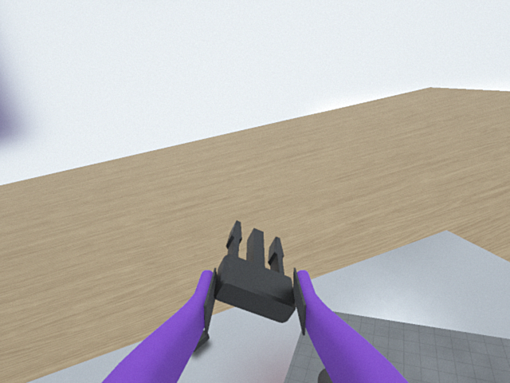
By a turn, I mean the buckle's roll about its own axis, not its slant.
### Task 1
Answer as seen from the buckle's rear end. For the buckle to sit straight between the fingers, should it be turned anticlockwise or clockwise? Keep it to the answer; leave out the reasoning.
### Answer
Anticlockwise

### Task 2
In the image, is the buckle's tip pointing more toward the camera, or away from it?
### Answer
Away

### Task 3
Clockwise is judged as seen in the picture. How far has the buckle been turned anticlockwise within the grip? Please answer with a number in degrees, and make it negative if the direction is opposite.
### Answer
-26
